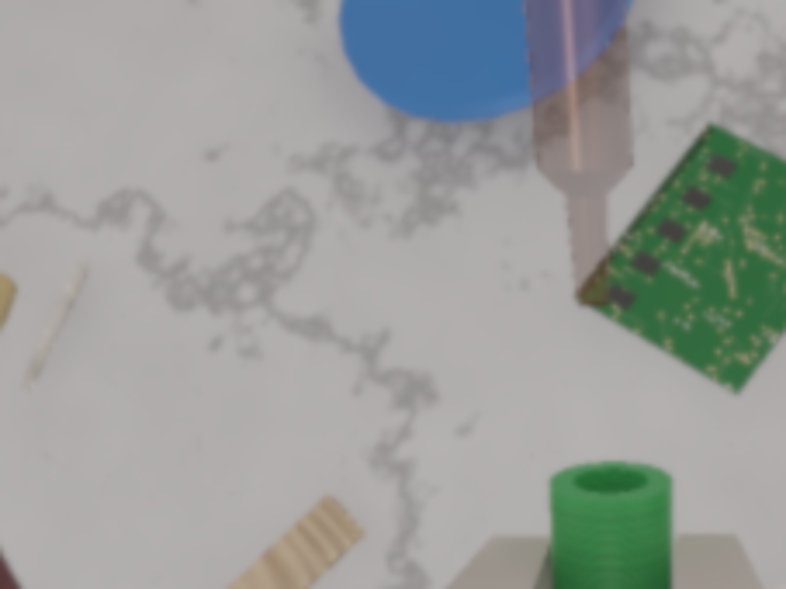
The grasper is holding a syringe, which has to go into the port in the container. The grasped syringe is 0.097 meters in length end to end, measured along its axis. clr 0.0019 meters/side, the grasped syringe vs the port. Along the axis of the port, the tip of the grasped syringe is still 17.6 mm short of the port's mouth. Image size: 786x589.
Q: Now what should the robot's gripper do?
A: Shift the syringe 0.15 cm right and 0.96 cm to the near side. Then guide it straight in.
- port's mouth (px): (610, 480)
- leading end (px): (593, 303)
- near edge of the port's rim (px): (611, 493)
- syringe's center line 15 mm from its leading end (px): (584, 165)
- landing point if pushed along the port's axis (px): (596, 454)
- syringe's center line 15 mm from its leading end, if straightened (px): (589, 165)
